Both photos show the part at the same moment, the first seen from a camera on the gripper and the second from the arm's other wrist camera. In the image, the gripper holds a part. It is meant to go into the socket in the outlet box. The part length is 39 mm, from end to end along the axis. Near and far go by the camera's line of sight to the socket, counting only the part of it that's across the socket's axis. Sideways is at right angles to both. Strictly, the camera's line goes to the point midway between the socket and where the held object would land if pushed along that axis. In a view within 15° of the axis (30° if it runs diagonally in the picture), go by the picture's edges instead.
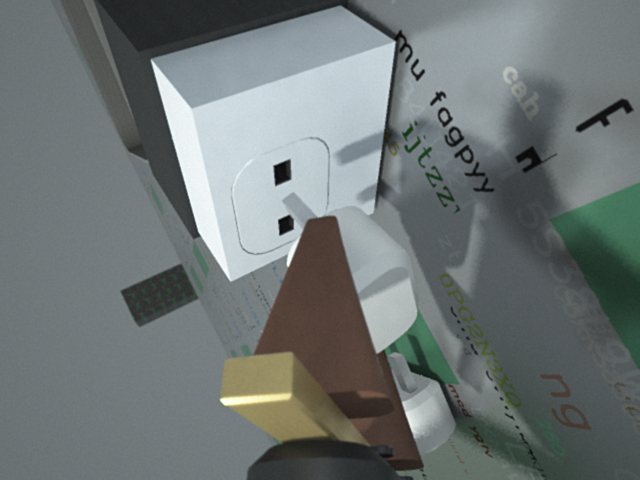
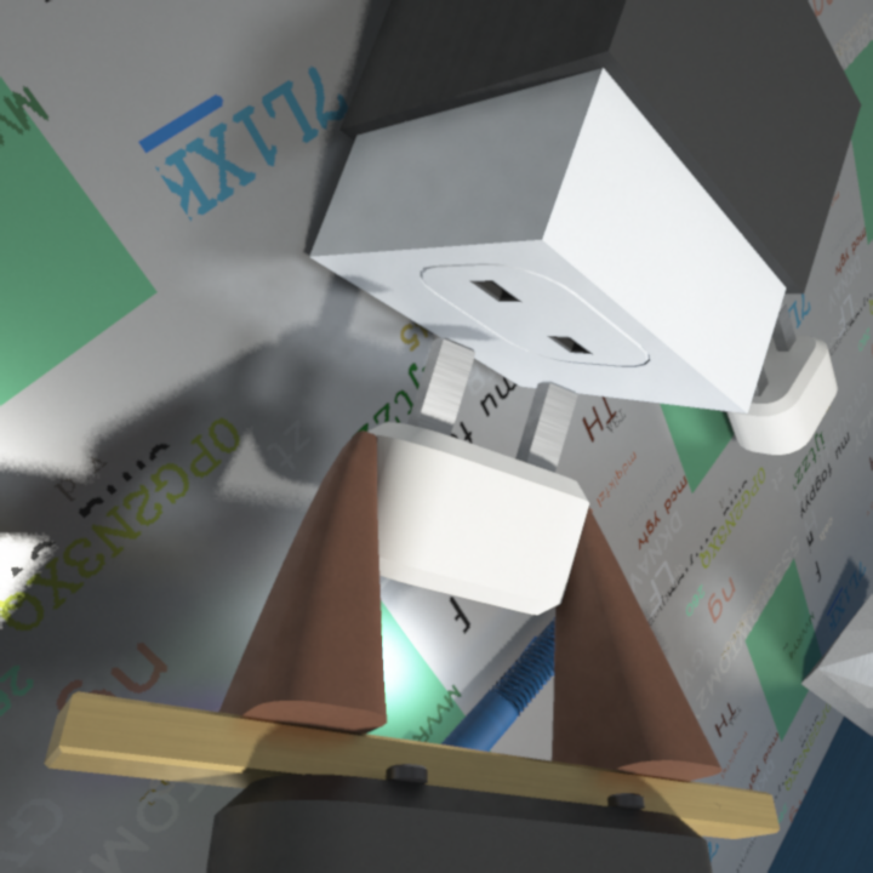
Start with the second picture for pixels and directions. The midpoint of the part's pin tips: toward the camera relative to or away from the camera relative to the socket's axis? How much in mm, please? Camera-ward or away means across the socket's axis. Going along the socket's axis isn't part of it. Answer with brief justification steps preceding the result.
The second picture: leading end at [508, 365], socket at [534, 319]
The first picture: leading end at [301, 224], socket at [284, 200]
Let g be the gap along the axis, d the offset away from the second picture's camera, and s the offset to the right in the second picture
s ≈ -1.7 mm
In the second picture it looks 8.9 mm out along the axis: 0.95 g + 0.3 d = 8.9
In the first picture it looks -0.8 mm across the axis (right is positive): 0.94 d - 0.34 s = -0.8
Solving: g = 9.8 mm, d = -1.5 mm
Answer: toward, 1.5 mm
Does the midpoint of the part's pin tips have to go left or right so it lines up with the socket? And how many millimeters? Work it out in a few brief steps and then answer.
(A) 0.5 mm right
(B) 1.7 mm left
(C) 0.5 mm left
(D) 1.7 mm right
Leading end at [508, 365], socket at [534, 319]
Gap along the axis ≈ 9.8 mm
Pushed straight in, it lands at [526, 314]
Its miss has a component of 9.4 px left
Scale that way ≈ 5.69 px/mm
Offset = 9.4 / 5.69 = 1.7 mm
Answer: D
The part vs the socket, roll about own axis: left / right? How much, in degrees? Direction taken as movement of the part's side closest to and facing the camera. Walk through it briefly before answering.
Across its leading end, its midline runs from [439, 337] to [572, 391]
Matched to the socket, that would run from [452, 336] to [557, 390]
So it's rolled about 16° left
Answer: left, 16 degrees
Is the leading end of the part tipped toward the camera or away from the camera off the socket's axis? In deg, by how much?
toward, 3 degrees
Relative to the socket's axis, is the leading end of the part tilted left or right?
left
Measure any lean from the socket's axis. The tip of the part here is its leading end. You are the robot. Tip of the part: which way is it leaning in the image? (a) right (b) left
b
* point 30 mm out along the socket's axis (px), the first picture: [340, 265]
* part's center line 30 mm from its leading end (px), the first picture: [361, 290]
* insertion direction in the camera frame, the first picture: [-0.54, -0.64, 0.55]
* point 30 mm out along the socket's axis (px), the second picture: [479, 479]
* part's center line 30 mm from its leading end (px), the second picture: [458, 532]
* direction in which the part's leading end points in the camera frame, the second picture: [0.29, -0.95, 0.08]
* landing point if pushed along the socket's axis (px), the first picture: [285, 205]
